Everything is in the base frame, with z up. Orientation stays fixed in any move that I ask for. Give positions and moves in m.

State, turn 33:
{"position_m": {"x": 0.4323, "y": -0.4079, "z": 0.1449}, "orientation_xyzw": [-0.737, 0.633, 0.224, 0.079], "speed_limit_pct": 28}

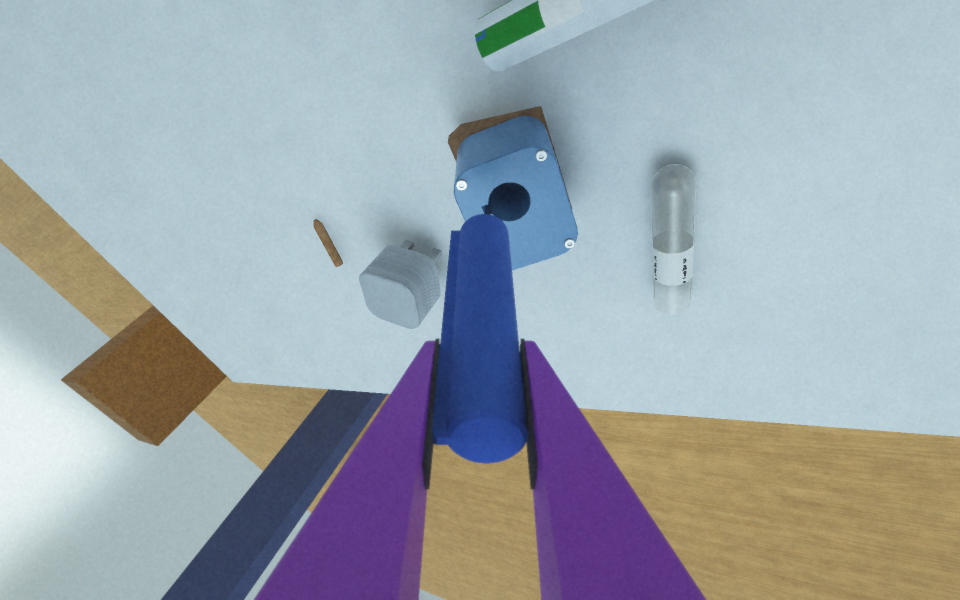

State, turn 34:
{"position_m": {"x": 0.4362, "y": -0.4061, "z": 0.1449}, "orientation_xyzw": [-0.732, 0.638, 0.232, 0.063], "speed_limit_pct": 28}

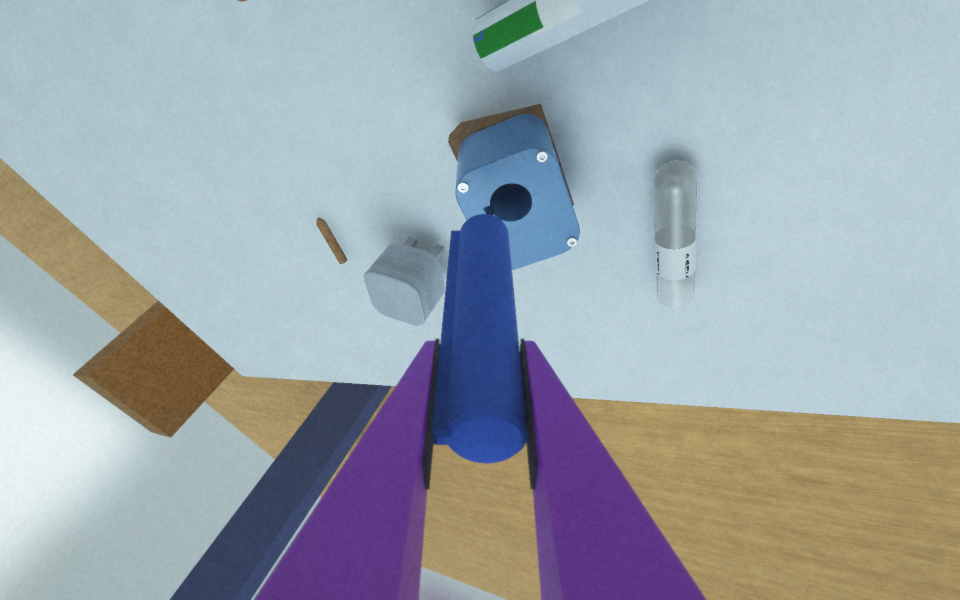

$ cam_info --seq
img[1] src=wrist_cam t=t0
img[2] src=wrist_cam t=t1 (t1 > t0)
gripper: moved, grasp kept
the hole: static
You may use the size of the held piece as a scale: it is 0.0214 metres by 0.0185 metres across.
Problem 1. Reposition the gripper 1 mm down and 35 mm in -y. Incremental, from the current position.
{"x": 0.0000, "y": -0.0350, "z": -0.0010}
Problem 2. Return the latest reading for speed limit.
28%
